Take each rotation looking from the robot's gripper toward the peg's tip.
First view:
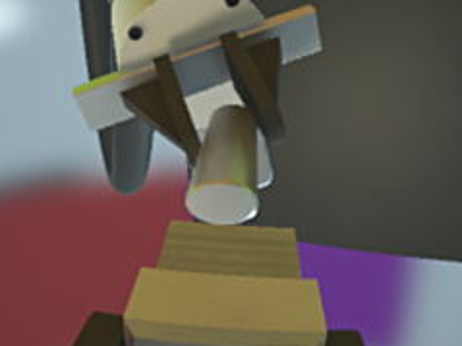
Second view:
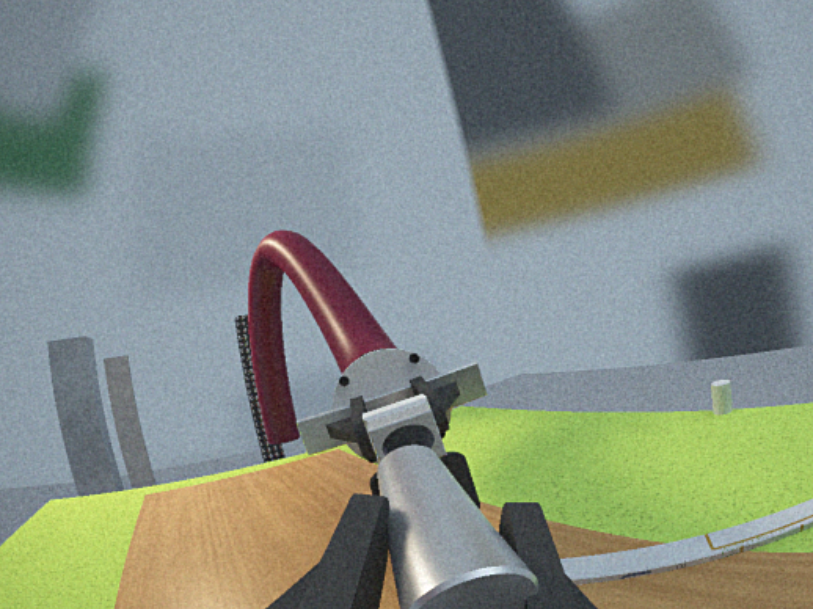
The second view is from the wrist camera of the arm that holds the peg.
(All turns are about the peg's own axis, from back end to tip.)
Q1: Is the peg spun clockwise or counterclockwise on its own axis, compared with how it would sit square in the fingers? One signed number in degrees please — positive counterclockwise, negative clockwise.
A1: 20.2
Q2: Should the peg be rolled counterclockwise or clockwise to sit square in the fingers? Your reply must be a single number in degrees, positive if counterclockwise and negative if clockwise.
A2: -20.2
